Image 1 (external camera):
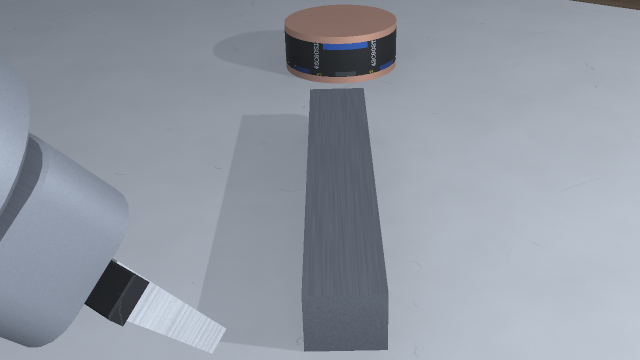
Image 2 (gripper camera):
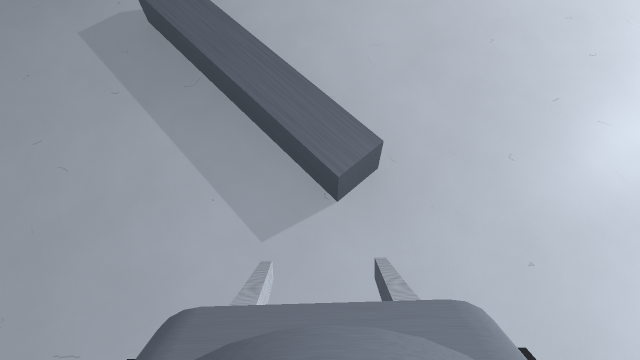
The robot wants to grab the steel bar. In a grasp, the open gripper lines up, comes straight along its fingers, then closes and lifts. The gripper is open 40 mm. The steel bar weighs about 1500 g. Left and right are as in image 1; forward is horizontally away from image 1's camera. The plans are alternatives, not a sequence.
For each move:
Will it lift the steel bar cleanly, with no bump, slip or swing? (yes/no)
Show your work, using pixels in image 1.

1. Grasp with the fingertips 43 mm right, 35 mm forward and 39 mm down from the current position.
Open fingertips: [269, 314] and [344, 355]
Their height above the table: 8 mm
Way in: clear.
The fingers overlap it by 5 mm from their tips.
They meet a corner or a slope.
That's too steep for friction to hold.
Answer: no

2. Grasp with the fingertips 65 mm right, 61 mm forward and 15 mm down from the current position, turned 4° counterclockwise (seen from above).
Open fingertips: [319, 232] and [399, 262]
Their height above the table: 32 mm
Way in: clear.
Between the pads: nothing. They close 2 mm short of it.
Answer: no
